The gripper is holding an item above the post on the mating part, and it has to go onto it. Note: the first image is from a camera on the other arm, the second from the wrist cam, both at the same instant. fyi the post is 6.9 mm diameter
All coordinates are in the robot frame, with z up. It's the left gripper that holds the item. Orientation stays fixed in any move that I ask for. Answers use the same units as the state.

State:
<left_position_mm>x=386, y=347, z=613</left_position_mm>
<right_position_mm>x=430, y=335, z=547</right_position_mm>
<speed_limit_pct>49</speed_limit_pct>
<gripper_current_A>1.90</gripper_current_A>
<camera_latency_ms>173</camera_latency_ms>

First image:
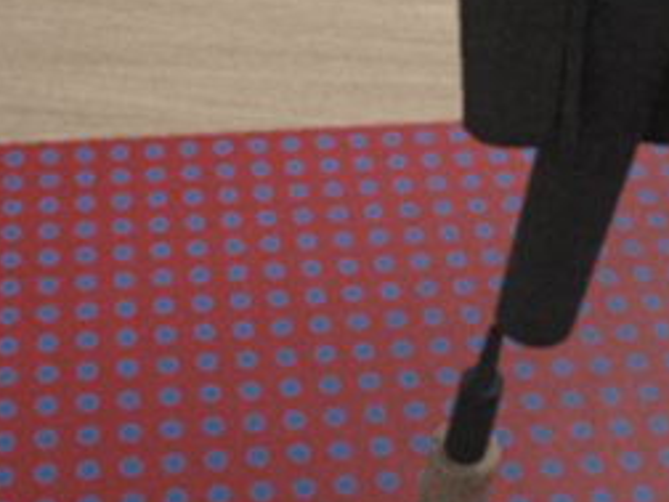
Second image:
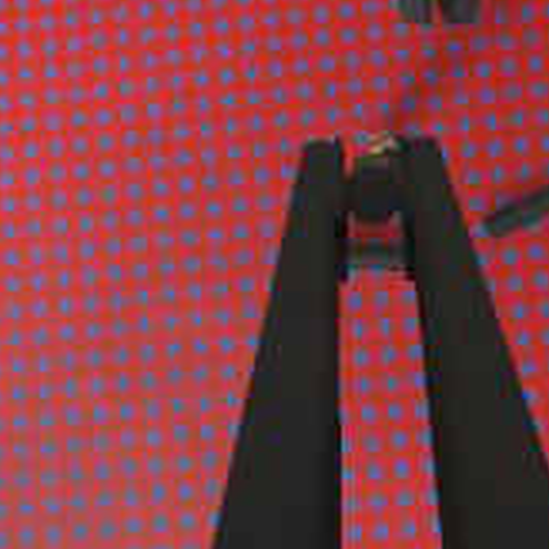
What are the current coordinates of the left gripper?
x=386, y=347, z=613
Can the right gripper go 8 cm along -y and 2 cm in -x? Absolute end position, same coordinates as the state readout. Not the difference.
x=410, y=255, z=547
